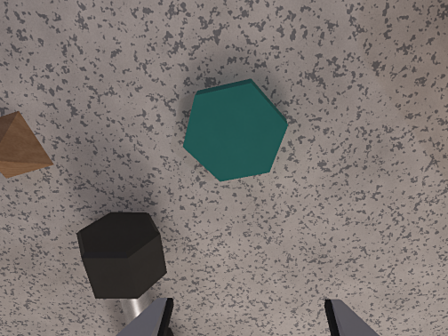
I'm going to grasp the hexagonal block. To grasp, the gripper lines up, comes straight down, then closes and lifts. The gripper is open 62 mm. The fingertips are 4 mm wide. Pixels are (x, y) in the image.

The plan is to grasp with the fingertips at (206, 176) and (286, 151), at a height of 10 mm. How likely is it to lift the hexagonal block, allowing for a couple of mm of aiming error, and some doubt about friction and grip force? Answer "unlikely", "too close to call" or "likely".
too close to call
